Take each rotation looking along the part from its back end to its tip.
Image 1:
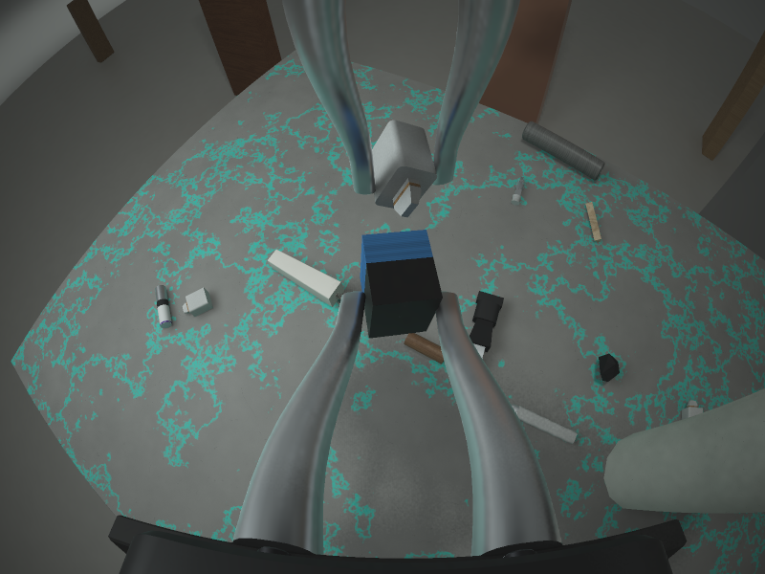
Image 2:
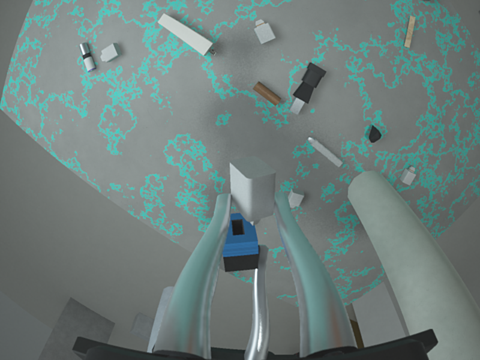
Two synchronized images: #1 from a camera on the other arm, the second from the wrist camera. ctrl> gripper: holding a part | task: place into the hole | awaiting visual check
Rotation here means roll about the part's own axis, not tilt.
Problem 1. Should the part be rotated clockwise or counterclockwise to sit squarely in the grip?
clockwise
